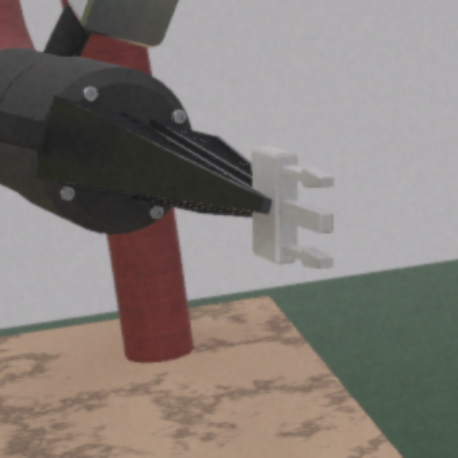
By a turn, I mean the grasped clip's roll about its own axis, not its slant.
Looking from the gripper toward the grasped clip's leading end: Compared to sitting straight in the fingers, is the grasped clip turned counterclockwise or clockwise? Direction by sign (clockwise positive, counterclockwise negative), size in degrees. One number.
16
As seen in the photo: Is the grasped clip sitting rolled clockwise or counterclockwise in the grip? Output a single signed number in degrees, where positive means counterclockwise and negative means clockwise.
16
